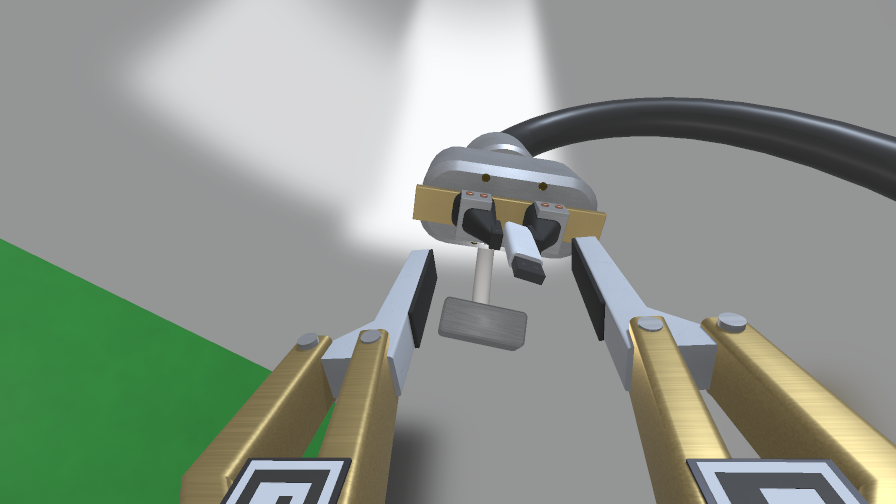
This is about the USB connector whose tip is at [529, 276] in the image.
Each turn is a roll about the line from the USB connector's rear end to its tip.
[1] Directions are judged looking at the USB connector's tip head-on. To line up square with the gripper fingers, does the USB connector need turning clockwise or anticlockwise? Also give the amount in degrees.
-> anticlockwise, 10°
